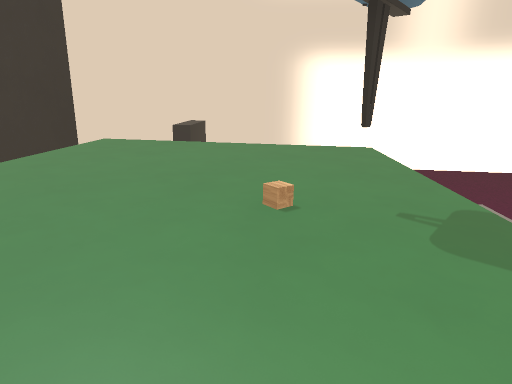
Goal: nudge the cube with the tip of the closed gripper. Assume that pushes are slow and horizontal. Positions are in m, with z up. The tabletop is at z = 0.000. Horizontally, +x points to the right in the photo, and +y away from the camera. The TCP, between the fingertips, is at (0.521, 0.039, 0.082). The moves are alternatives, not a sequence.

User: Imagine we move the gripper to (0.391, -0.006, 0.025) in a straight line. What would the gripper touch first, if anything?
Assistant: Nothing

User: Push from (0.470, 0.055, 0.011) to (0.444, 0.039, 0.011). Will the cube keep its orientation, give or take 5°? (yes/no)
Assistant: yes

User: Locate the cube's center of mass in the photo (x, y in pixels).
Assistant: (278, 194)

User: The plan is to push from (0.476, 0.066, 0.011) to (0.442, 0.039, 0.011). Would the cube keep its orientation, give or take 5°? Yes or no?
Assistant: Yes

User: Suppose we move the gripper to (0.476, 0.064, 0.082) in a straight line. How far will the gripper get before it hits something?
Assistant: All the way

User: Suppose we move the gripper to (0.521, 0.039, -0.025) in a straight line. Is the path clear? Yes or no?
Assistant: No

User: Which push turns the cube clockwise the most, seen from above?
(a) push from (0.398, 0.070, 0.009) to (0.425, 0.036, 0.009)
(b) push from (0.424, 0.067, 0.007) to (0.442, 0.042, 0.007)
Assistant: (b)

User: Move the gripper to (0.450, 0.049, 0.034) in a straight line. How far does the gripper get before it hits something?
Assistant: All the way

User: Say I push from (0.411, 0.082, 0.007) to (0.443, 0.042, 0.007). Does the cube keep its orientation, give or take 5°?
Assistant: No.

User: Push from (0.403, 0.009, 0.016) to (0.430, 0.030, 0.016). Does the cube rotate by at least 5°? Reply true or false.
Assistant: false

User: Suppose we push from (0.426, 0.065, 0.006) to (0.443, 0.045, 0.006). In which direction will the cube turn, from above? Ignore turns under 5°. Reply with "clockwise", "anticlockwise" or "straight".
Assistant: clockwise

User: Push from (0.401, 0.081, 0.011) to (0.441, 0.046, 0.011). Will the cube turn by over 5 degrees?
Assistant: Yes.

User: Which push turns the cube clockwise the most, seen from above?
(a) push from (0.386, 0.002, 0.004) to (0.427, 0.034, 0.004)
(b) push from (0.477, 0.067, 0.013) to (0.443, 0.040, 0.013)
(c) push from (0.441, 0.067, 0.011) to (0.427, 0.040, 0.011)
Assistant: (a)
